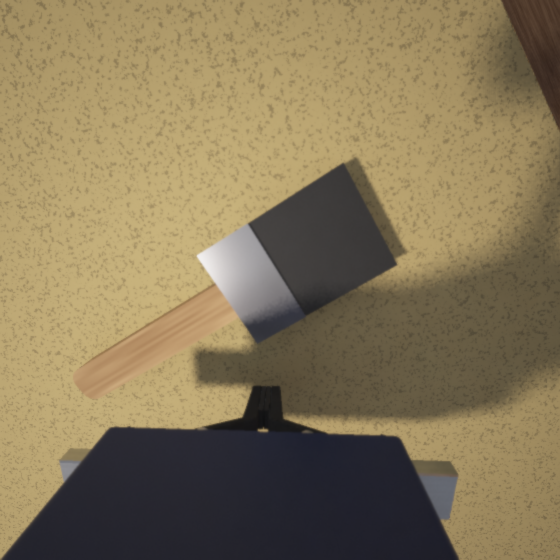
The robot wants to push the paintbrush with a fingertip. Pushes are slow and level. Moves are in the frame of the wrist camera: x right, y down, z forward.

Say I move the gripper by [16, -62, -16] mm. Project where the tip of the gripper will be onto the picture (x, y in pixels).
[300, 274]

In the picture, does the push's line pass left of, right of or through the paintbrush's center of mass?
Right of it

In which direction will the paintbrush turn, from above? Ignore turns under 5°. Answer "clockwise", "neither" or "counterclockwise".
counterclockwise
